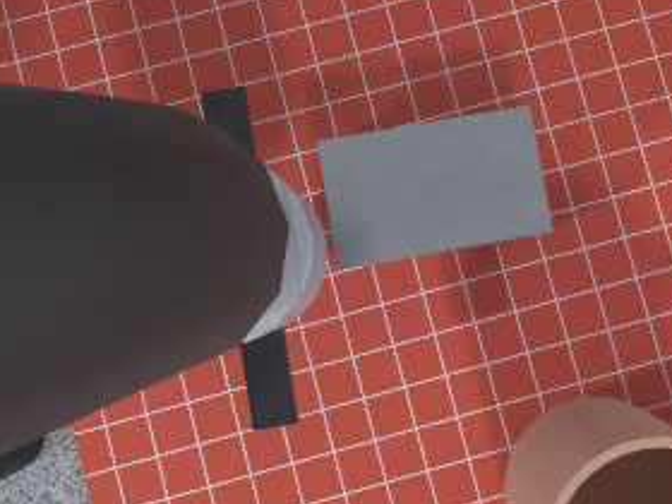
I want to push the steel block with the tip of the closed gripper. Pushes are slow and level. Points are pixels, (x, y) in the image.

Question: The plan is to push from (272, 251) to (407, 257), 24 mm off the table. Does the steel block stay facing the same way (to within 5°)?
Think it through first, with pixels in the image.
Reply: In the image, it goes mostly right.
The center of mass is at (432, 190).
The push's line passes below the center of mass.
Pushing right, below the center of mass, turns it counterclockwise.
Answer: No
